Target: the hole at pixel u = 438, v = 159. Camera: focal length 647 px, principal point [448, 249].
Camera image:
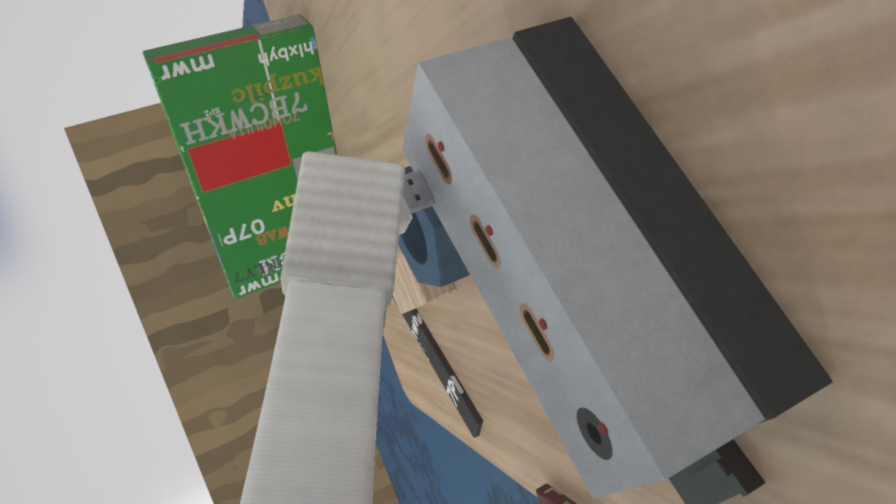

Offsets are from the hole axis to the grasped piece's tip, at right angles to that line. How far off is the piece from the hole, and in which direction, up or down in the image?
4.6 mm down
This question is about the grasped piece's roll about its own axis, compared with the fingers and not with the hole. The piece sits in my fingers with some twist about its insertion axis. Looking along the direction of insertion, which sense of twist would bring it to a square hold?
Counterclockwise
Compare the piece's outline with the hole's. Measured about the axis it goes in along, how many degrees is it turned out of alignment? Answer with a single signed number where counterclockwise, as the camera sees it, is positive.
-8 degrees
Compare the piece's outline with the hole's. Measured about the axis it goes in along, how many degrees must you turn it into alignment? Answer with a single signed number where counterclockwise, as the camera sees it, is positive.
+8 degrees
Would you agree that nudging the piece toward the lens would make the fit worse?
No
